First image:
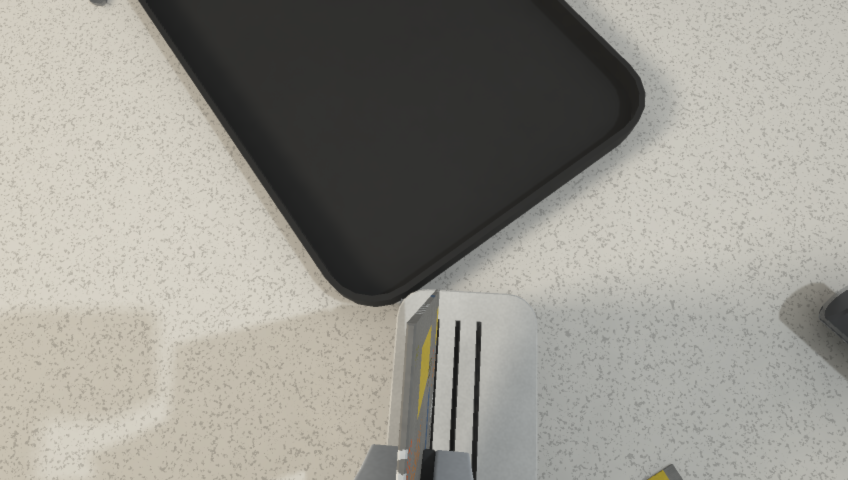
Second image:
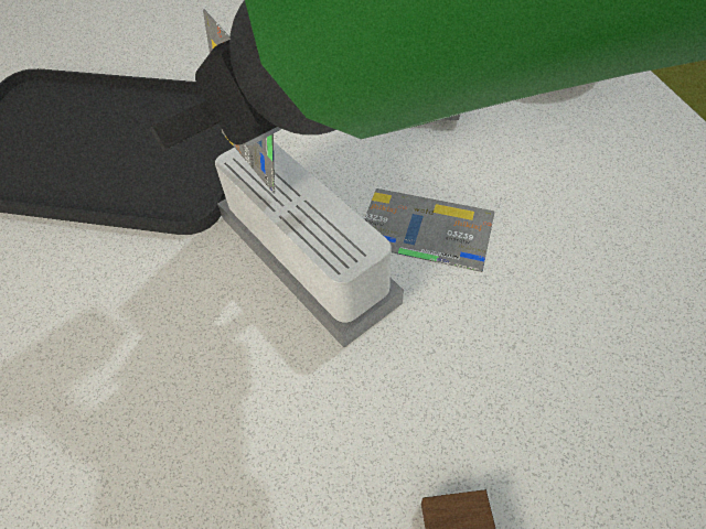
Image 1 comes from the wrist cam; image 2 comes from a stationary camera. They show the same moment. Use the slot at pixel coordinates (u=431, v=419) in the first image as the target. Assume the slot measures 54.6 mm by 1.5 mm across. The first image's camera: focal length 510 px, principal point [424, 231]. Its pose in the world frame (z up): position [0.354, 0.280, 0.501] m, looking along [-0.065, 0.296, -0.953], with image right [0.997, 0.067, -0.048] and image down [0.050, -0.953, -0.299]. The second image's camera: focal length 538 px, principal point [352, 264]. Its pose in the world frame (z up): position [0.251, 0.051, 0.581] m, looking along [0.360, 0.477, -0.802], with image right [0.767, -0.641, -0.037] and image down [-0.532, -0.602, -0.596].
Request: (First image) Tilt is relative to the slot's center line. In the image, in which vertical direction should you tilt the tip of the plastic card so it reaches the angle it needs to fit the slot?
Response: Down
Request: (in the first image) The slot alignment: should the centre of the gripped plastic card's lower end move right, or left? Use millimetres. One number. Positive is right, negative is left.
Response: -0.4
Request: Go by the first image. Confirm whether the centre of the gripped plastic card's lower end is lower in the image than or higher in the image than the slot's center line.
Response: higher
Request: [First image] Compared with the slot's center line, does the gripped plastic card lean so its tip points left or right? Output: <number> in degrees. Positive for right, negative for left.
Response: 0.5
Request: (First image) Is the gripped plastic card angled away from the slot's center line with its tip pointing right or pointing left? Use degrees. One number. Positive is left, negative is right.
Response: -0.5
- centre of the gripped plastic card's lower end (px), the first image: [431, 395]
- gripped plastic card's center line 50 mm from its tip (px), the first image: [417, 473]
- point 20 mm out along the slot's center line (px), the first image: [428, 424]
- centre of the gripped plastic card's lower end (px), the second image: [247, 162]
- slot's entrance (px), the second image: [257, 181]
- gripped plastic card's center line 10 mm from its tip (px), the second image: [246, 151]
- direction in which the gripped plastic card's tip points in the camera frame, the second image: [-0.11, 0.45, 0.89]
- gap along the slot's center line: 11.0 mm
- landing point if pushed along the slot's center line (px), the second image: [251, 175]
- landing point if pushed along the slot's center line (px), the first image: [432, 395]
